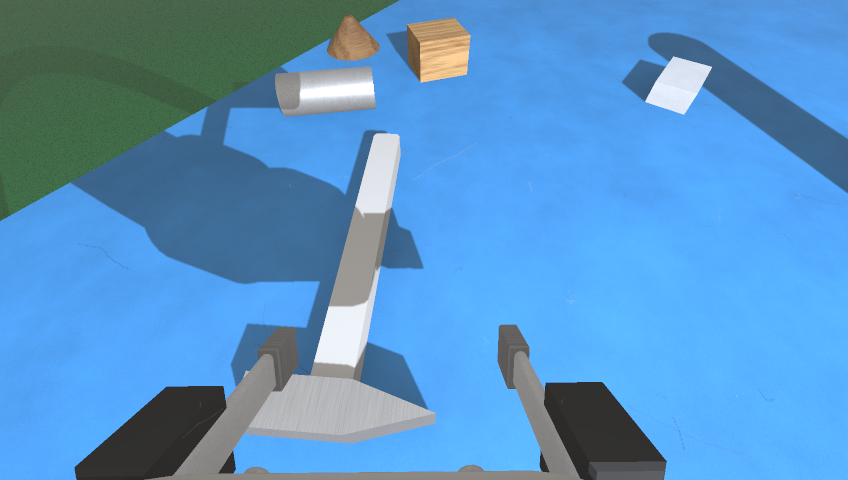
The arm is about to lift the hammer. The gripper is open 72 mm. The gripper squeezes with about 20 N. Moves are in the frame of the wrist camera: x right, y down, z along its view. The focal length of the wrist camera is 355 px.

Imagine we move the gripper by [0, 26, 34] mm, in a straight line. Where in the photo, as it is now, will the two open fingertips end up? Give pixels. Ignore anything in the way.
[324, 380] and [483, 378]

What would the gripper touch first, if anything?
The hammer

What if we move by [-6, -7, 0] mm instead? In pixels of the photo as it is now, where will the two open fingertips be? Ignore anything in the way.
[281, 325] and [481, 323]

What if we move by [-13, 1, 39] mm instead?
[299, 322] and [452, 320]
